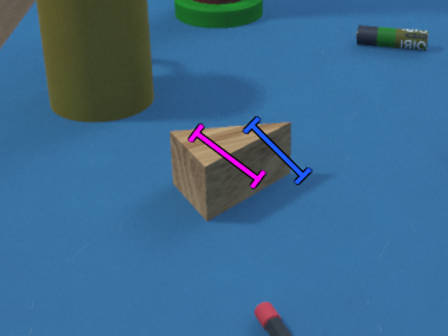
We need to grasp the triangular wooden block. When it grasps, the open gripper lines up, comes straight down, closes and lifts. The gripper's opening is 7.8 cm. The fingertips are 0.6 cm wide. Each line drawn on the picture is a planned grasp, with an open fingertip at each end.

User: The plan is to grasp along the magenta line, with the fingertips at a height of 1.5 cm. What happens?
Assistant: It's held firmly, and lifts cleanly.
